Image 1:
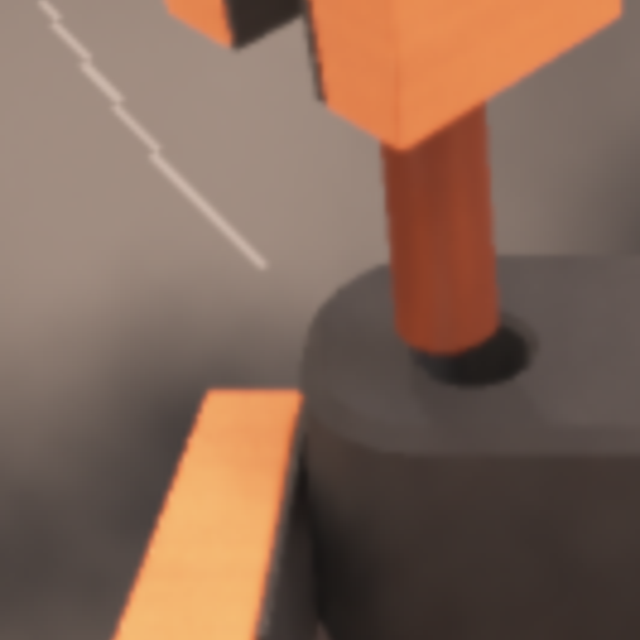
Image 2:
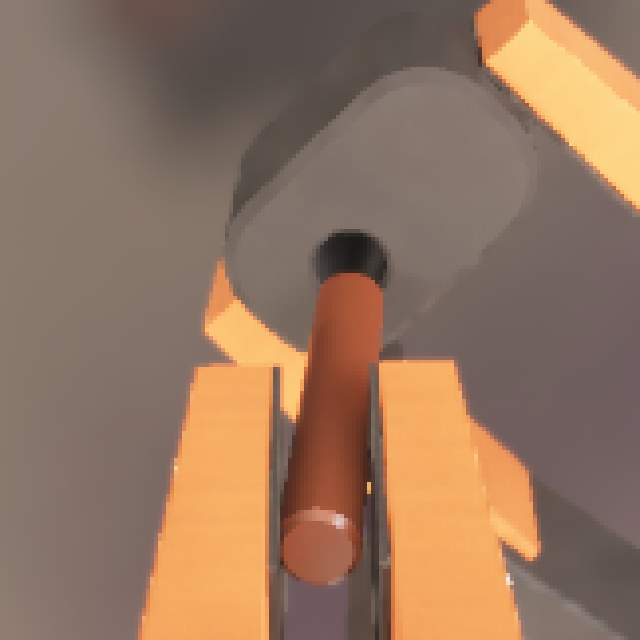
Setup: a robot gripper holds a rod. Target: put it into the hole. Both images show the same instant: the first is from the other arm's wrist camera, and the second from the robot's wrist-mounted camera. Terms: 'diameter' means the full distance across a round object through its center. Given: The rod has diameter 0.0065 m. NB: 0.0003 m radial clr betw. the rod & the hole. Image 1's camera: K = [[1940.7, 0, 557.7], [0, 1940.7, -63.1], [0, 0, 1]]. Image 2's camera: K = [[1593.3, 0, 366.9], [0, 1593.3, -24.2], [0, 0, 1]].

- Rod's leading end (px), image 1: (447, 330)
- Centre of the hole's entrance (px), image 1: (473, 346)
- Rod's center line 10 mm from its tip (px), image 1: (437, 191)
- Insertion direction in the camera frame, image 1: [0.00, 0.91, 0.42]
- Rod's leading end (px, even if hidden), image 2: (351, 299)
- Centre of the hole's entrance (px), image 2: (350, 267)
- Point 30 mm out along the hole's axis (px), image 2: (347, 435)
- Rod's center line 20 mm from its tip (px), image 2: (336, 409)
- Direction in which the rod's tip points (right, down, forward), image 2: [0.05, -0.27, 0.96]
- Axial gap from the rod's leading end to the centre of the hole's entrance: 2.5 mm
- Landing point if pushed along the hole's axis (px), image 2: (351, 287)
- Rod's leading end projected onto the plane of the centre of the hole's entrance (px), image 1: (448, 362)

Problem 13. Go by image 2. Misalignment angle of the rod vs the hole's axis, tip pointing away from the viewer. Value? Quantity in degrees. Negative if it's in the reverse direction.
-0.1

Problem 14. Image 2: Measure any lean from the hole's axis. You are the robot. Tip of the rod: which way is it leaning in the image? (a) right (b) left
a

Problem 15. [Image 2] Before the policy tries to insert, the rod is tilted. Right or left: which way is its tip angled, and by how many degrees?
Right, 3.2 degrees

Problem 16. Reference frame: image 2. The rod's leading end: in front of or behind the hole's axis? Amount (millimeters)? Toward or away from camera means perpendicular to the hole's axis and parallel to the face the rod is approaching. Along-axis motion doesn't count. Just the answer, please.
2.2 mm behind
